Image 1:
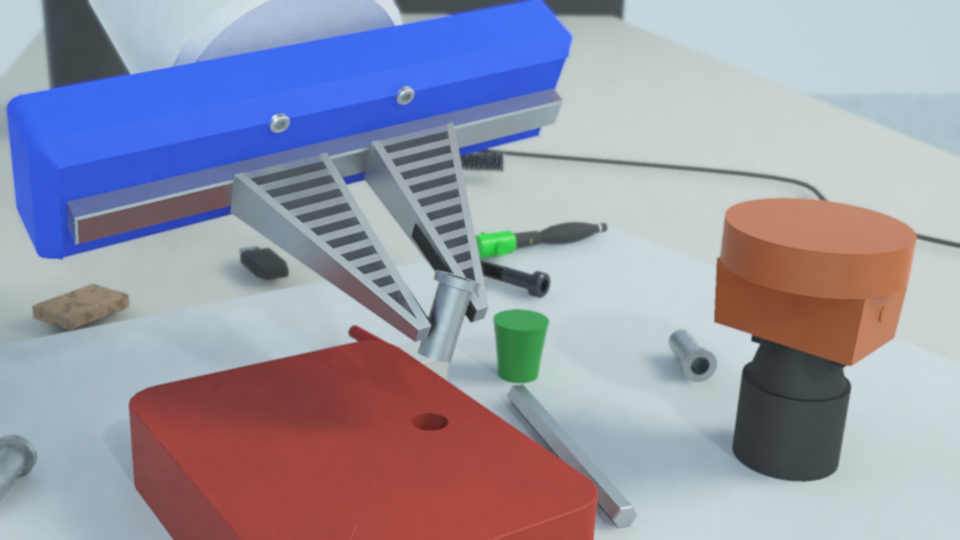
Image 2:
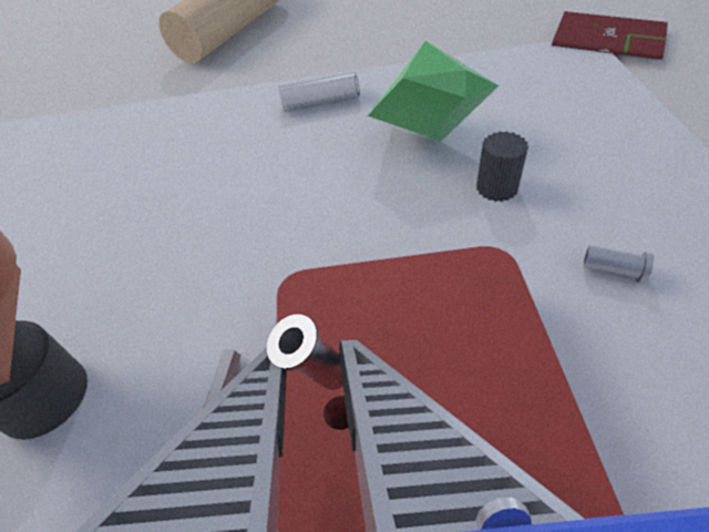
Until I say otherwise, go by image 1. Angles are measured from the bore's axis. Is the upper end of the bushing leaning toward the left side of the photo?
No

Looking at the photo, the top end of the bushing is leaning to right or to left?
right

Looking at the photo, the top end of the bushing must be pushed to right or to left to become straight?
left

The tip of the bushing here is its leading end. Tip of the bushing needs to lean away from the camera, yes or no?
Yes

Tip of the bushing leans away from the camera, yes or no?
No

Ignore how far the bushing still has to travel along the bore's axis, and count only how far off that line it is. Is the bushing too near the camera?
Yes

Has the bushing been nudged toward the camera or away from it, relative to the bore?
Toward it

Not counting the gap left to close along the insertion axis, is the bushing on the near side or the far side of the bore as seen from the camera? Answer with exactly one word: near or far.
near
